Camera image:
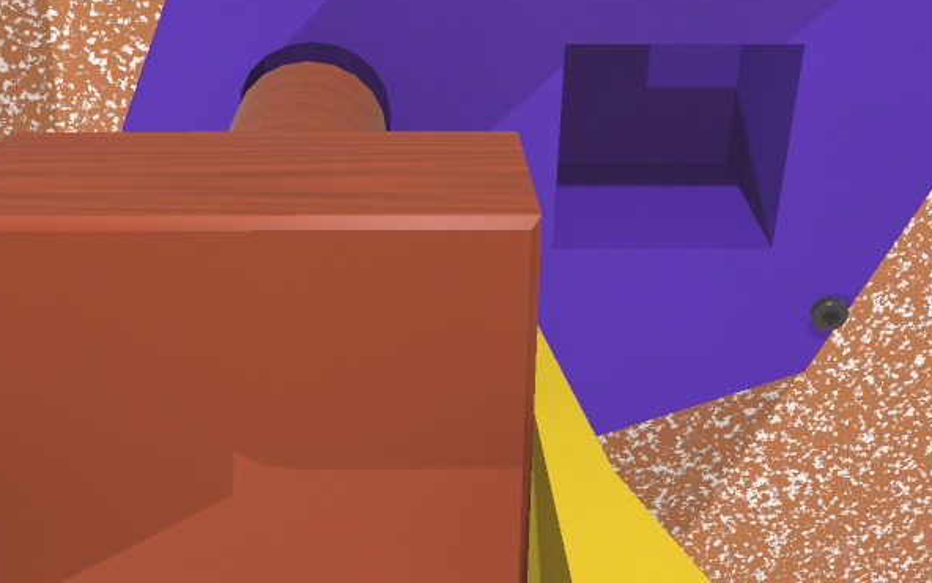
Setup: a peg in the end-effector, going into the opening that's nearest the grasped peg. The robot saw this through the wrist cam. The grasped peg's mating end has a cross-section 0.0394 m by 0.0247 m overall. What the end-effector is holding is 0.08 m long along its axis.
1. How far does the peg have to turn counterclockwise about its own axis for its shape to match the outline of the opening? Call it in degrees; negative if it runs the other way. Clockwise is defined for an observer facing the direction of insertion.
0
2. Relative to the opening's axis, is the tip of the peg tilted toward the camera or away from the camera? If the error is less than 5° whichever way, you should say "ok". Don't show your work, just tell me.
away
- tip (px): [311, 177]
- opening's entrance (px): [316, 150]
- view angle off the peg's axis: 22°
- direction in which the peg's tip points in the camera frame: [-0.01, -0.31, 0.95]
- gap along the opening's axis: 9 mm
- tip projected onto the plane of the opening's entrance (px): [316, 151]
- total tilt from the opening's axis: 7°
